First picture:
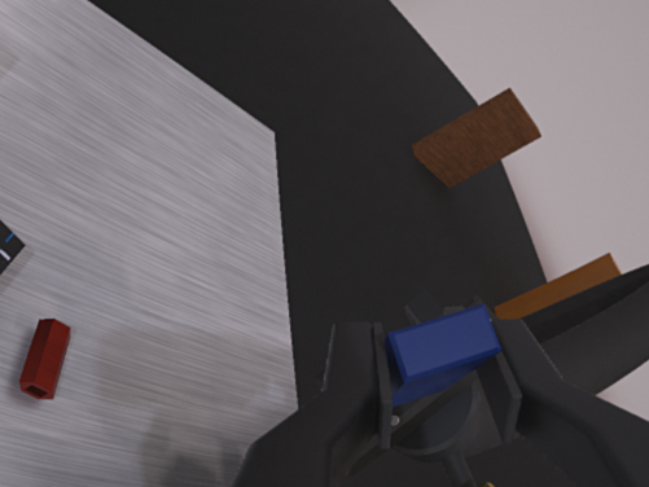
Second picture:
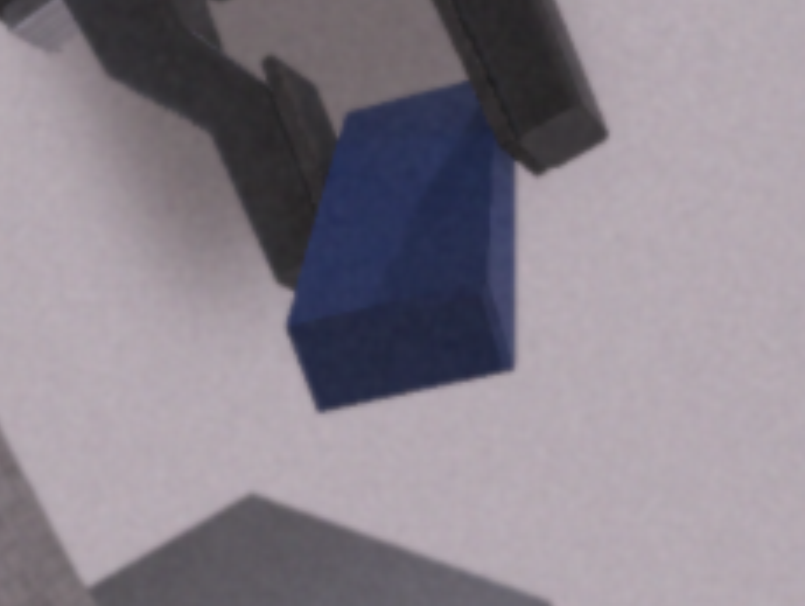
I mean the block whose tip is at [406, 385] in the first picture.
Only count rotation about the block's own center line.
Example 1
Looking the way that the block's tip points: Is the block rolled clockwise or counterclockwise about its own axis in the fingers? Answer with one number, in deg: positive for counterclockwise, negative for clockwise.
16
